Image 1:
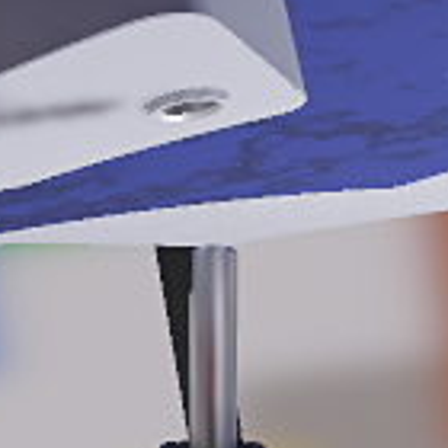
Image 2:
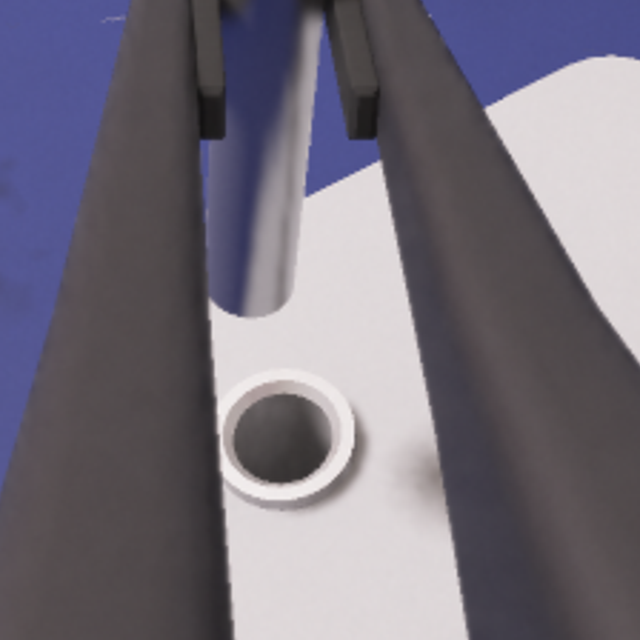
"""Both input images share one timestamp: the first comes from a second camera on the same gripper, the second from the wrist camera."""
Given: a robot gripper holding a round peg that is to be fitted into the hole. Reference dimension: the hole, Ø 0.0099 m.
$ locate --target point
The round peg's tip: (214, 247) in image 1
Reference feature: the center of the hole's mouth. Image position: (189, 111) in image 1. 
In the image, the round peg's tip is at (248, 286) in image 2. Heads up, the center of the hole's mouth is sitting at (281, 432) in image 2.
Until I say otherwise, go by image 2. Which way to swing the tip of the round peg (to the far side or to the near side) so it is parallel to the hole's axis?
near side
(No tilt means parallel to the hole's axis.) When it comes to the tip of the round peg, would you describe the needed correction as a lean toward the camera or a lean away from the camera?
Toward
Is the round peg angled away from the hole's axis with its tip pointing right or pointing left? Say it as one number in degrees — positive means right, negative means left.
-10
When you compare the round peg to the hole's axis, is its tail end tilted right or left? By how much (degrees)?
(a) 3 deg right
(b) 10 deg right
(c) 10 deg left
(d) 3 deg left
b
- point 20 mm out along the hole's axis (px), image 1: (209, 220)
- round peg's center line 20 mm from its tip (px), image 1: (214, 362)
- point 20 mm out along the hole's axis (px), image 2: (255, 317)
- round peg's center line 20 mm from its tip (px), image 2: (259, 143)
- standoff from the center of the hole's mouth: 24.8 mm
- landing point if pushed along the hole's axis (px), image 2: (281, 432)
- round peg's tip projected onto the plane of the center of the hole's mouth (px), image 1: (189, 111)
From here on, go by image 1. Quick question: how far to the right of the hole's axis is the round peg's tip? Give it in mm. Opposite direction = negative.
0.0
